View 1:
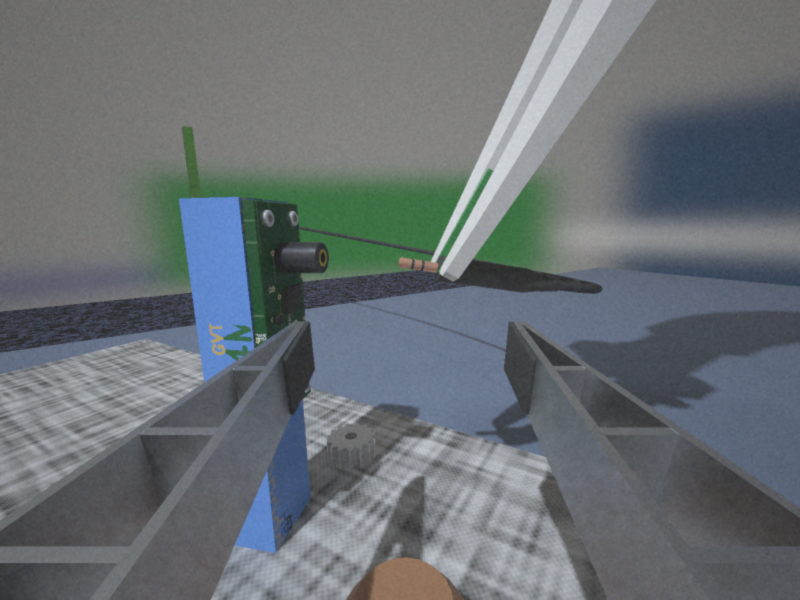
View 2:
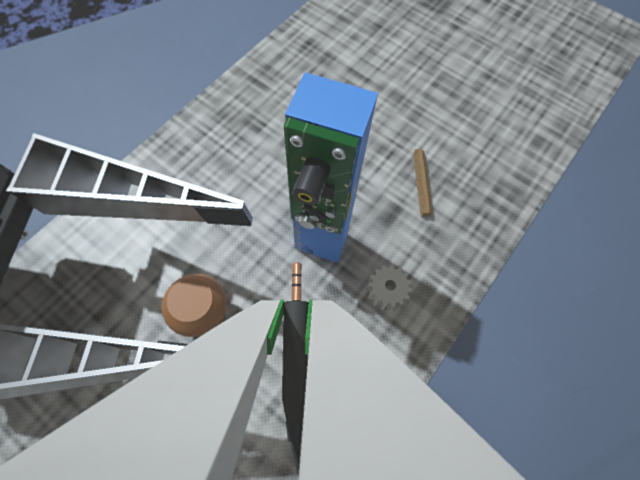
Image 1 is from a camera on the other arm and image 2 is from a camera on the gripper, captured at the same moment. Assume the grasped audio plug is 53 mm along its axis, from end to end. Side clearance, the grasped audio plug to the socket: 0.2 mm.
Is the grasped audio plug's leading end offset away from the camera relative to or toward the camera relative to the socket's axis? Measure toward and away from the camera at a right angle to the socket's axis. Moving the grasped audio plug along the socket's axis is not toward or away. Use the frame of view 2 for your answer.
away

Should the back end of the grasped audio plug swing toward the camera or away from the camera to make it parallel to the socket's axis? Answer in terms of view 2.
toward

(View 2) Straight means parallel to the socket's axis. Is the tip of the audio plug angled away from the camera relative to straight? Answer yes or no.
no

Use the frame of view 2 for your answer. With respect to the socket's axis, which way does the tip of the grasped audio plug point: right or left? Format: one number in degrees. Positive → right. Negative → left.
-20.1

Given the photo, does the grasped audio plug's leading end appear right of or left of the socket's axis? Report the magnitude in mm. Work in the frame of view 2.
right, 6 mm

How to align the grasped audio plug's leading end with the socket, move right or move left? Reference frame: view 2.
left
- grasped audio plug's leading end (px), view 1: (398, 262)
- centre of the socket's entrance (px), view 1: (322, 257)
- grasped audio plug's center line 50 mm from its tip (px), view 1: (534, 281)
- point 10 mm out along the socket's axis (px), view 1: (350, 258)
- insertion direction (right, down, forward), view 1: [-0.98, -0.03, 0.20]
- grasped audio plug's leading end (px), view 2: (296, 262)
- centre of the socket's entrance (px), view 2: (305, 197)
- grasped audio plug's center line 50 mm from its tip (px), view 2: (295, 410)
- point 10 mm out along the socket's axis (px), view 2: (296, 219)
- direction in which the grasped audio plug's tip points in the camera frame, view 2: [0.00, -0.97, 0.23]
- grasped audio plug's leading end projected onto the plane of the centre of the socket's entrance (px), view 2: (319, 204)
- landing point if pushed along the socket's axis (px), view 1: (330, 261)
